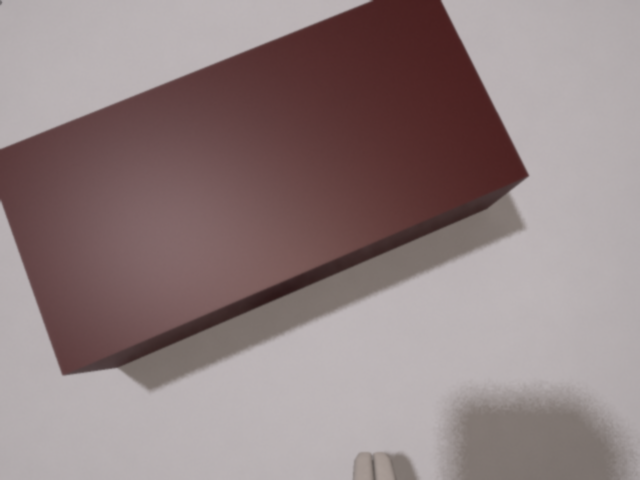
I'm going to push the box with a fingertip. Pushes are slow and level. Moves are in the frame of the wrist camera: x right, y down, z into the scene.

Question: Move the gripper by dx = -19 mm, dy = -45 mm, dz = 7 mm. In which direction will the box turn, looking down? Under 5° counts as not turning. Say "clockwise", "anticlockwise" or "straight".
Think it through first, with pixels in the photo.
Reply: The push goes from (371, 457) to (277, 221).
In the photo, it goes mostly up.
The center of mass is at (263, 185). Projected to the push's height, it's at (260, 177).
The push's line passes through the center of mass.
Pushing up, through the center of mass, slides it with almost no turn.
Answer: straight
